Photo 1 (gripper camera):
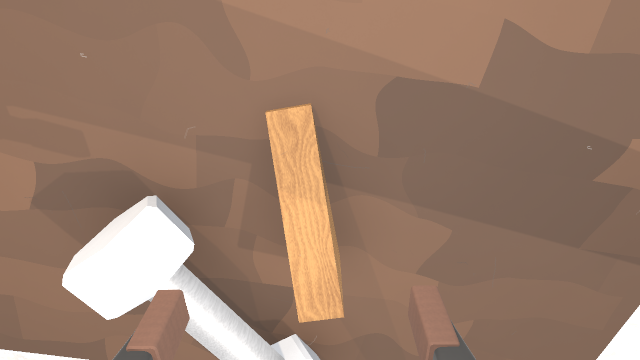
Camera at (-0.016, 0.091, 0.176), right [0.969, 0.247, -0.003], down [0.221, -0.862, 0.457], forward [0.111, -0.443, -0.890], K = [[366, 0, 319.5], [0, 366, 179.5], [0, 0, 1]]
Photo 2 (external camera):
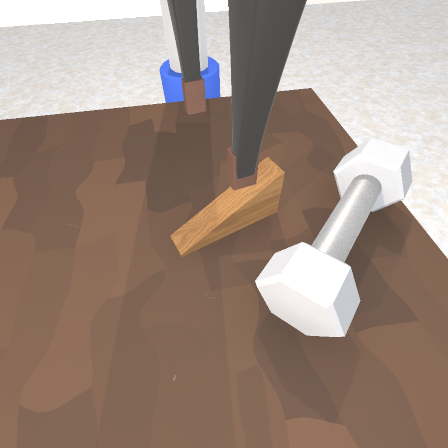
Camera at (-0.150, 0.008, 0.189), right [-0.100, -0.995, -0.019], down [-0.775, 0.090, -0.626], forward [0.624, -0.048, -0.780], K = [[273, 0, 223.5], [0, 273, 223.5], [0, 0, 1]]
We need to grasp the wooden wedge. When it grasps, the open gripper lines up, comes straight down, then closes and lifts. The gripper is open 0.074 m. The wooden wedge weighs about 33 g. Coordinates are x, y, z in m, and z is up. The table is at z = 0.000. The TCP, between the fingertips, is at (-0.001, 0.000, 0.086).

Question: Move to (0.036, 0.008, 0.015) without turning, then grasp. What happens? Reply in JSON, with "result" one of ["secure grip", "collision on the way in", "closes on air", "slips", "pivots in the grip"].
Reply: {"result": "collision on the way in"}

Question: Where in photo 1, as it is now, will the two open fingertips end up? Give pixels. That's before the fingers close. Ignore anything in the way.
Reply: (306, 199) and (452, 196)

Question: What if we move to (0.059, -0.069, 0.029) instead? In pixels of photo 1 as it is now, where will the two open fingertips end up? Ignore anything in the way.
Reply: (313, 332) and (442, 330)

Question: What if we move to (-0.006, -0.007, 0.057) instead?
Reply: (195, 260) and (375, 256)
